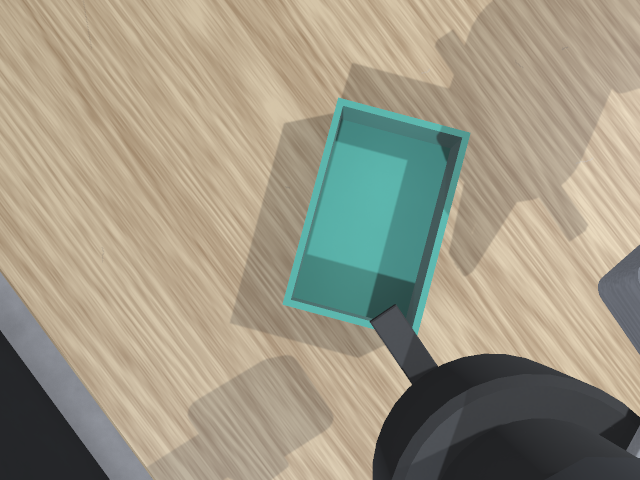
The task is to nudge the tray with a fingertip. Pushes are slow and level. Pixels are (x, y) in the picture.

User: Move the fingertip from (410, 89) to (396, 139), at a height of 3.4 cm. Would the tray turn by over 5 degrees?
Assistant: No
